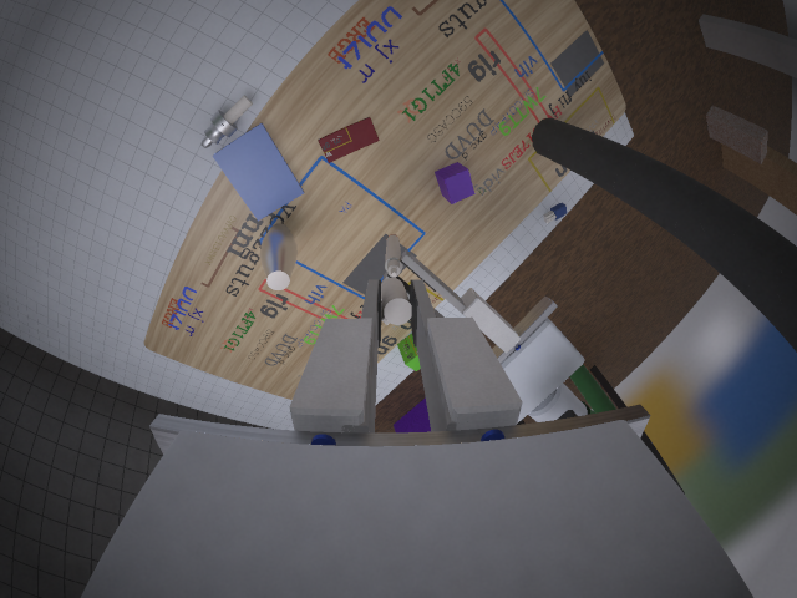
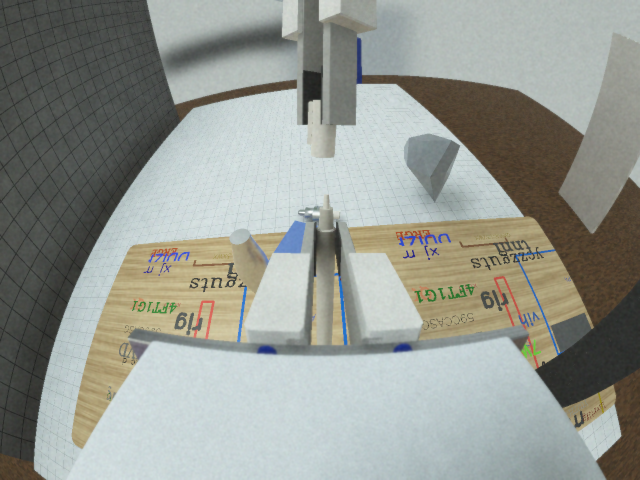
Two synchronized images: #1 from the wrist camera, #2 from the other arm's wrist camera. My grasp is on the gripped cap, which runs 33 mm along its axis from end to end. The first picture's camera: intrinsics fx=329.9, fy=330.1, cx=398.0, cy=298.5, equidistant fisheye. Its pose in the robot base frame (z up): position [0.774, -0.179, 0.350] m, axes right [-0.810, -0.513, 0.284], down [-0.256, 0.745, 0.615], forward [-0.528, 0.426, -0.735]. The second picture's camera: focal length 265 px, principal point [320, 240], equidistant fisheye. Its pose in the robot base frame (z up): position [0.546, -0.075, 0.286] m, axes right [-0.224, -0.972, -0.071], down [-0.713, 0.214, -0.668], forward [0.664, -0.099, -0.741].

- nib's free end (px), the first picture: [394, 274]
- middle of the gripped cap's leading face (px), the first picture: [391, 289]
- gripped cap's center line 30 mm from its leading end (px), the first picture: [397, 309]
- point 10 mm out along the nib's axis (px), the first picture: [394, 279]
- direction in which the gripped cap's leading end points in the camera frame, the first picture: [-0.11, -0.36, 0.93]
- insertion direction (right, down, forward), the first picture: [-0.02, -0.34, 0.94]
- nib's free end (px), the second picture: [326, 194]
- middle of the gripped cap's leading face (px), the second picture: [322, 156]
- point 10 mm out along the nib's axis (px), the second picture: [326, 178]
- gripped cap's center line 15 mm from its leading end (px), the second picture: [324, 130]
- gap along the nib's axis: 23.4 mm
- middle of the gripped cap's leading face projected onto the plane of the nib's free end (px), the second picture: [322, 194]
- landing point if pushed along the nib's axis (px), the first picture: [391, 277]

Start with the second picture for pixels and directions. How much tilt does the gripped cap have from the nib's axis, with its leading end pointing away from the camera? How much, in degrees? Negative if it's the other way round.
4.7

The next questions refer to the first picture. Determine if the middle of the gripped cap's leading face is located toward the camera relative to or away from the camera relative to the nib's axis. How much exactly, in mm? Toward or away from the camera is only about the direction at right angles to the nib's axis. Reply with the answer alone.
away, 2.1 mm
